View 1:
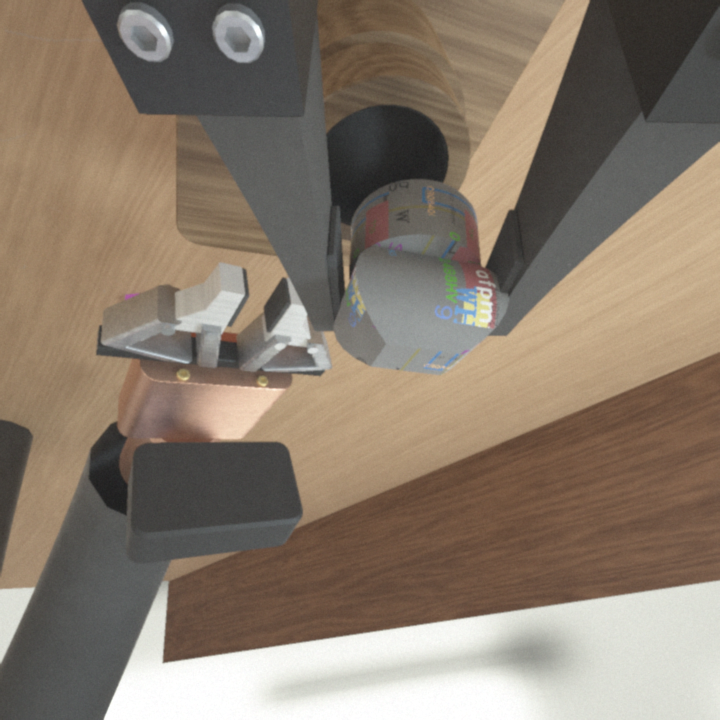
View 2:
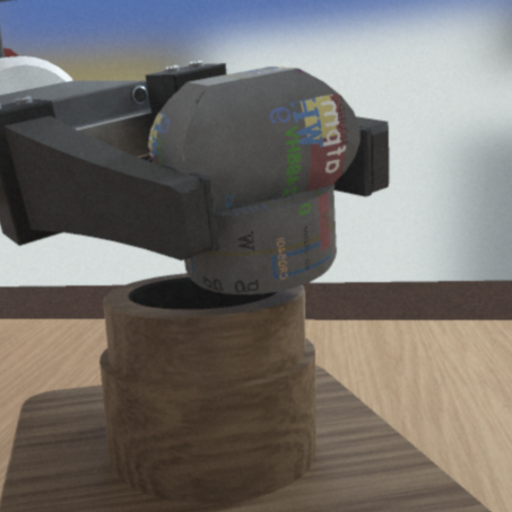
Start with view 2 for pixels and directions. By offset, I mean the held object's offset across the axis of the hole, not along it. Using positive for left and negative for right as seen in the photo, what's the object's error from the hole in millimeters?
-12.1 mm
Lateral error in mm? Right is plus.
12.1 mm
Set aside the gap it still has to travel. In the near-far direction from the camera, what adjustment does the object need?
Move it farther from the camera.
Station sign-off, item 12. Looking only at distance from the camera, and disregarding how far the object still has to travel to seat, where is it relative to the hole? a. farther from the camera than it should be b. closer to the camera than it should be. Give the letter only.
b
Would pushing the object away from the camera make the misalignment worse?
No
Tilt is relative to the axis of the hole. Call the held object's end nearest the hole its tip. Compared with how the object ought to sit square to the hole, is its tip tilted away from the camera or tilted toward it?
Away from the camera
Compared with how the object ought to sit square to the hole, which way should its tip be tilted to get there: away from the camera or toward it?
Toward it
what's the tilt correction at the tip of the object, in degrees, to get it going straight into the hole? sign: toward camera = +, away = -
+11°
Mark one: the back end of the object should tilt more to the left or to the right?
right
